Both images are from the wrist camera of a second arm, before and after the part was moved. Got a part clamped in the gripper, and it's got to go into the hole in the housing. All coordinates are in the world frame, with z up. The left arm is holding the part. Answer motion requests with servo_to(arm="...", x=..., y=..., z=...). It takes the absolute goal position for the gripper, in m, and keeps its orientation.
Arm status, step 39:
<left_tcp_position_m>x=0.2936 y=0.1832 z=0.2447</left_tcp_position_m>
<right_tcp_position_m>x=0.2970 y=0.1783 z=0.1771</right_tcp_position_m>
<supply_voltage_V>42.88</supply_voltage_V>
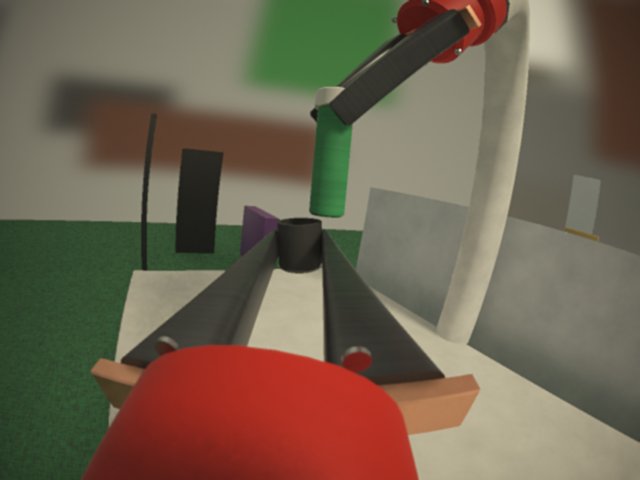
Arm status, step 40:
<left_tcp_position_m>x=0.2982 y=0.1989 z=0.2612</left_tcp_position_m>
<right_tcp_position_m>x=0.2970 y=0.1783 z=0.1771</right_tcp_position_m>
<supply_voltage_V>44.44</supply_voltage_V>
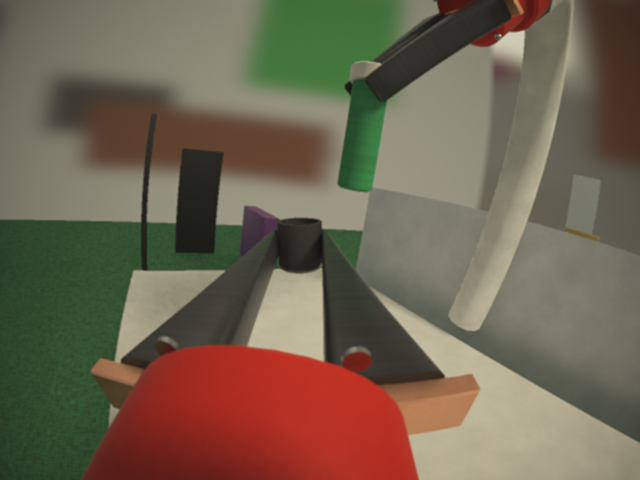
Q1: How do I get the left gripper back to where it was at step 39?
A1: servo_to(arm="left", x=0.2936, y=0.1832, z=0.2447)

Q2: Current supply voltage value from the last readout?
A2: 44.44 V
